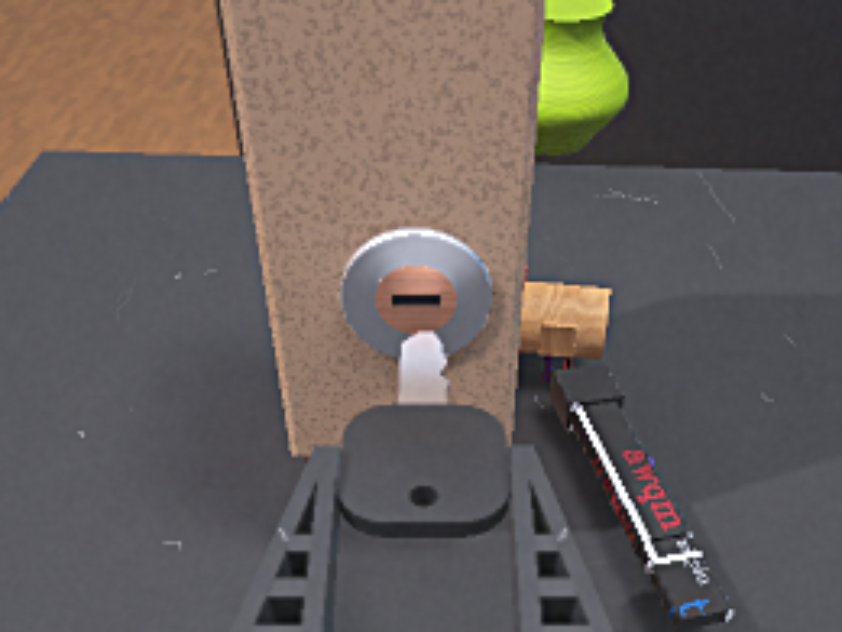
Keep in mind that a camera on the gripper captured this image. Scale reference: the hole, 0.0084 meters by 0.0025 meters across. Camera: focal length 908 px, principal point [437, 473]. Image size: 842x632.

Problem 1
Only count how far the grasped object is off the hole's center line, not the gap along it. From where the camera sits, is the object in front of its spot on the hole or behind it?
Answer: behind
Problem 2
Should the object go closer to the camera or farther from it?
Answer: Closer
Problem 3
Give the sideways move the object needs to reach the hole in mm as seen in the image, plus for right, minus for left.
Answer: -2 mm
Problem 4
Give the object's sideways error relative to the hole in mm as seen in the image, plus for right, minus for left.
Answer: +2 mm
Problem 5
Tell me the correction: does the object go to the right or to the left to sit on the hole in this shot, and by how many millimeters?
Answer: To the left, 2 millimeters
